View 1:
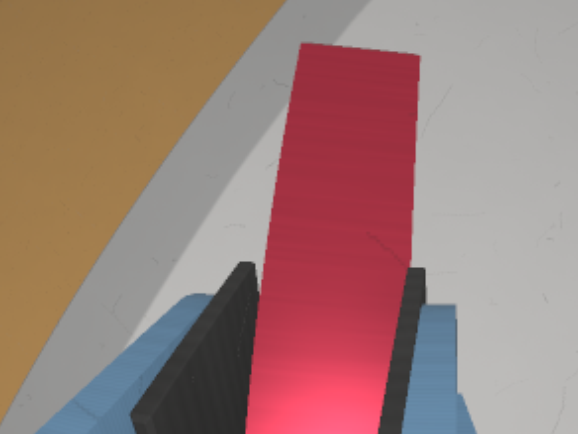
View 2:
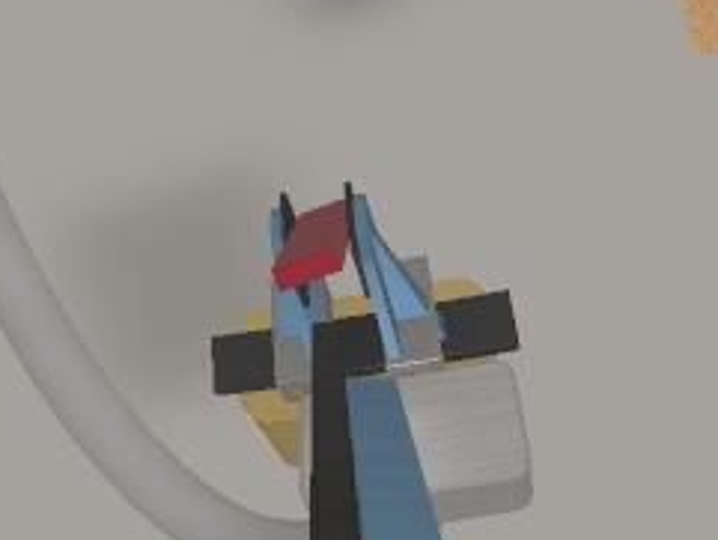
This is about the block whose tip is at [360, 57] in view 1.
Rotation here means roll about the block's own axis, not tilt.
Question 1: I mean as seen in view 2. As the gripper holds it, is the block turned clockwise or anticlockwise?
Anticlockwise
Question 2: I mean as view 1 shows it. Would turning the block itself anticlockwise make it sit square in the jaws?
Yes
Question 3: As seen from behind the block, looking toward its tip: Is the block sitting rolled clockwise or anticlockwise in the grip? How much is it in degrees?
Clockwise, 10.5 degrees
